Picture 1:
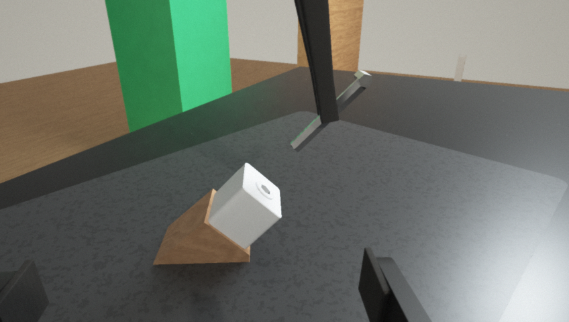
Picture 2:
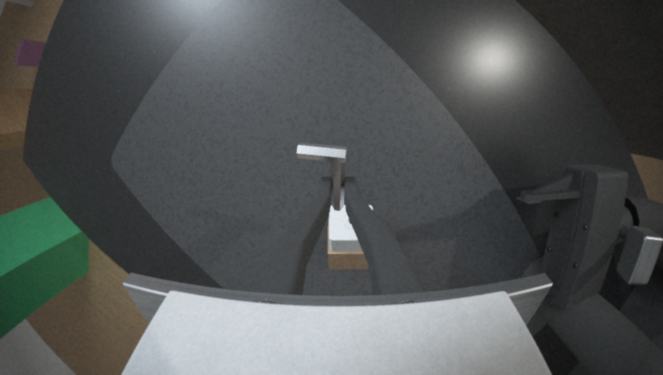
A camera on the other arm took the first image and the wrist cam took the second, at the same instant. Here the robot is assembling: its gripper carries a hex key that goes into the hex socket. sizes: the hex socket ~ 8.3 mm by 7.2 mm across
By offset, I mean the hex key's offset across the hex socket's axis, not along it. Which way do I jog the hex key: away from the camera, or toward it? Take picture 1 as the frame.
toward
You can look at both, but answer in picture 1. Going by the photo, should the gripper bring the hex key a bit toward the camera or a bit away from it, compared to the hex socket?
A bit toward the camera, 10.0 mm.
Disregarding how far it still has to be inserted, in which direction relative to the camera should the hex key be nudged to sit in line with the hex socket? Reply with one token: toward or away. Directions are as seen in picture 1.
toward
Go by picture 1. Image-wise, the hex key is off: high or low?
High
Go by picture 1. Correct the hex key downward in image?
Yes
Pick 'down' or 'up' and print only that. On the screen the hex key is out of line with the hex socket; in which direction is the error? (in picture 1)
up
